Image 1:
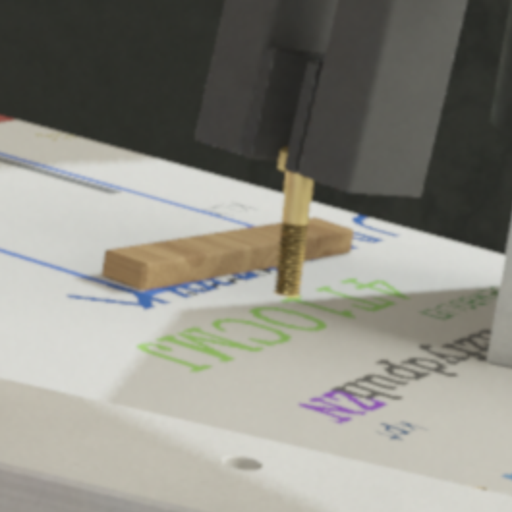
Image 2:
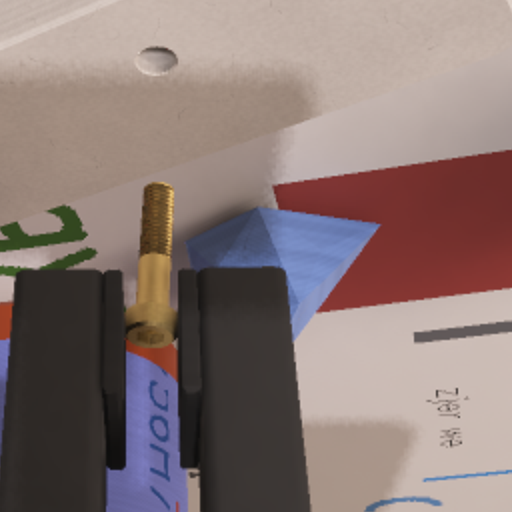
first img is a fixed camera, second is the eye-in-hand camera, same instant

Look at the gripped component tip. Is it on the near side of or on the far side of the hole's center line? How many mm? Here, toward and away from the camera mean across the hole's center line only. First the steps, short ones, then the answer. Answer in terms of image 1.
Image 1: tip at (286, 294), hole at (242, 462)
Image 2: tip at (159, 190), hole at (156, 61)
Let g be the gap along the axis, d the offset away from image 1's camera, and s the offset to the right in image 1
s ≈ 2.5 mm
In image 1 it looks 24.5 mm out along the axis: 0.95 g + 0.32 d = 24.5
In image 2 it looks 16.0 mm out along the axis: 0.74 g - 0.51 d - 0.43 s = 16.0
Solving: g = 24.9 mm, d = 2.6 mm
Final answer: far side, 2.6 mm

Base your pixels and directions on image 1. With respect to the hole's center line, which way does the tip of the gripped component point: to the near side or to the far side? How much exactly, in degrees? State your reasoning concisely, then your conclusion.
Tip at (286, 294)
10 mm back along its center line: (294, 225)
If it were straight, that would be at (297, 226)
The difference has a component of 0.6 px to the far side
At about 1.61 px/mm, that's 0.6 / 1.61 = 0.4 mm
Its rear end leans asin(0.4 / 10) = 2° that way, so its tip points to the near side
Final answer: near side, 2°

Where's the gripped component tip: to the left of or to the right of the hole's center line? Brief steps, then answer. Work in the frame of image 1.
Tip at (286, 294), hole at (242, 462)
Gap along the axis ≈ 24.9 mm
Pushed straight in, it lands at (260, 459)
Its miss has a component of 17.1 px right
Scale that way ≈ 6.97 px/mm
Offset = 17.1 / 6.97 = 2.5 mm
Final answer: right

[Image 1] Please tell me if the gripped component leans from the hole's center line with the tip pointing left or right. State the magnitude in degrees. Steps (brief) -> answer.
Tip at (286, 294)
10 mm back along its center line: (294, 225)
If it were straight, that would be at (297, 226)
The difference has a component of 3.6 px left
At about 7.08 px/mm, that's 3.6 / 7.08 = 0.5 mm
Its rear end leans asin(0.5 / 10) = 3° that way, so its tip points right
Final answer: right, 3°
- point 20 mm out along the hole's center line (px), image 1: (263, 329)
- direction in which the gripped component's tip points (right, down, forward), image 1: [-0.10, 0.98, 0.16]
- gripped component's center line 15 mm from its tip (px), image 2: (152, 293)
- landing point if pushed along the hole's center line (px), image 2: (156, 42)

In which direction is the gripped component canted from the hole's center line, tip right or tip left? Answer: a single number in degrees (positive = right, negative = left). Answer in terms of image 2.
4

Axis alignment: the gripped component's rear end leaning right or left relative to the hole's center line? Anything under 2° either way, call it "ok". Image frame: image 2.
left
